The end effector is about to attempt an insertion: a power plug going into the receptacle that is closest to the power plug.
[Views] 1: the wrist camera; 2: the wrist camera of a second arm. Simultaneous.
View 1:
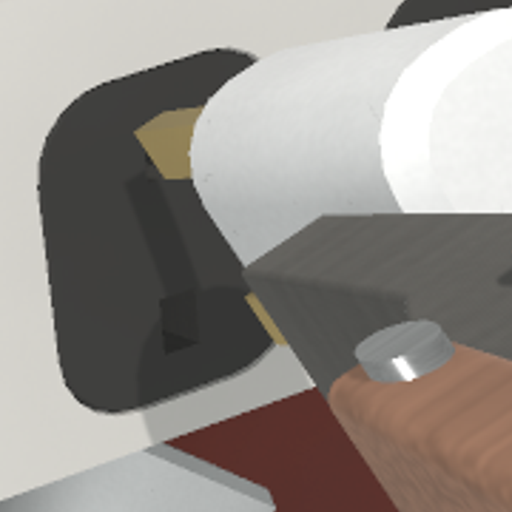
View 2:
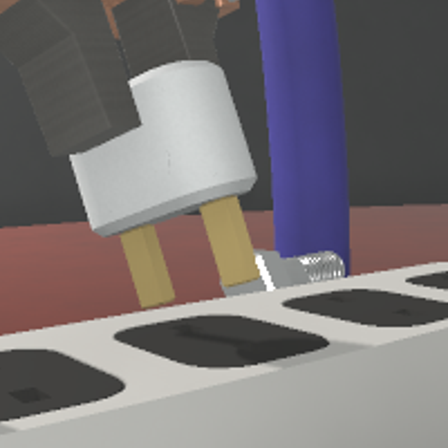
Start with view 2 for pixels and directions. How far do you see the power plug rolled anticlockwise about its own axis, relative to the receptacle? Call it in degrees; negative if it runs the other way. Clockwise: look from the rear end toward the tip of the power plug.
+18
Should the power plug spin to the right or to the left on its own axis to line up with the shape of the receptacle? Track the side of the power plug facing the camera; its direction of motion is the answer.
left
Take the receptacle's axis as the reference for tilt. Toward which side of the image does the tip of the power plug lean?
Right
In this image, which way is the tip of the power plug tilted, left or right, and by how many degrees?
Right, 15 degrees
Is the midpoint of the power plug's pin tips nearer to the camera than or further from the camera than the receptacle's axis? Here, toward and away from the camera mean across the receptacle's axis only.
further
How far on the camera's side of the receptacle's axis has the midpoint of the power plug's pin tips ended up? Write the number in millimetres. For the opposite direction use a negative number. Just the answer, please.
-1.7
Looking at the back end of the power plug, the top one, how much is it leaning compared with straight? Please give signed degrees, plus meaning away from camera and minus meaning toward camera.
+7°
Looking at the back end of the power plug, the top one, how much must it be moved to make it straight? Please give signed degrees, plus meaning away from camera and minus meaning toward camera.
-7°
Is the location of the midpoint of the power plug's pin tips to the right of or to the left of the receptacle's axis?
left
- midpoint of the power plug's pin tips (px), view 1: (216, 228)
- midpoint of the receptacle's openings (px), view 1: (171, 236)
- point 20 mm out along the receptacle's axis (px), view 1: (331, 277)
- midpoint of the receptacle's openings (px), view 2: (218, 337)
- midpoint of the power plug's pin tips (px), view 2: (199, 294)
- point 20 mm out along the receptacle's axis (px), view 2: (215, 237)
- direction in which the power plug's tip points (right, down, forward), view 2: [0.29, 0.95, 0.07]
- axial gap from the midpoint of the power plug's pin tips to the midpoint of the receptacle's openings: 8.5 mm
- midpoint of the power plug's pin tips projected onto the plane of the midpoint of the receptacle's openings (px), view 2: (200, 336)
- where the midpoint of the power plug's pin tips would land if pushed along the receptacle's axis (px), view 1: (154, 213)
